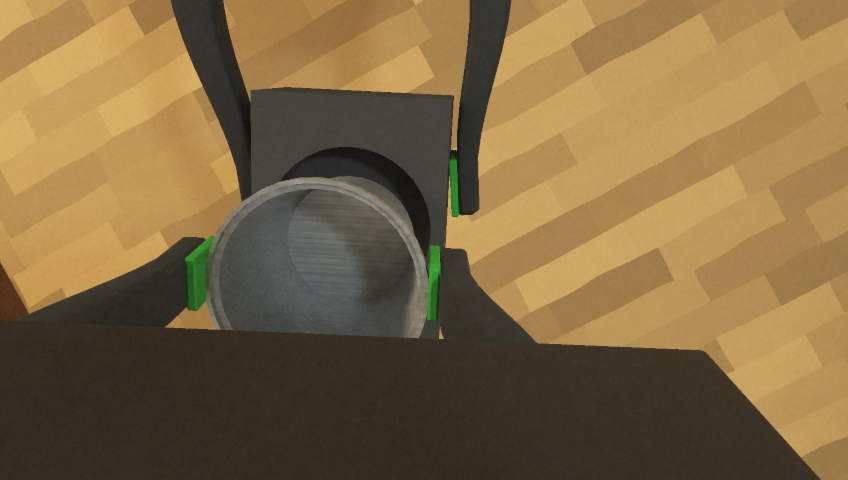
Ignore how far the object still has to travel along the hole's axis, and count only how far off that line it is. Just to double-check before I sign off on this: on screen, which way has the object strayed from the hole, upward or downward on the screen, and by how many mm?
Downward, 2.2 mm
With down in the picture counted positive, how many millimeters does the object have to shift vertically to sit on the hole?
-2.2 mm
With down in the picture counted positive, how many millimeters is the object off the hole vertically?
2.2 mm
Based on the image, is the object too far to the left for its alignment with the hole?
No
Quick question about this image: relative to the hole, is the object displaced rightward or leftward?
It's displaced rightward.
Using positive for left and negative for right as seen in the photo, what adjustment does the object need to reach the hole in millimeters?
+1.0 mm
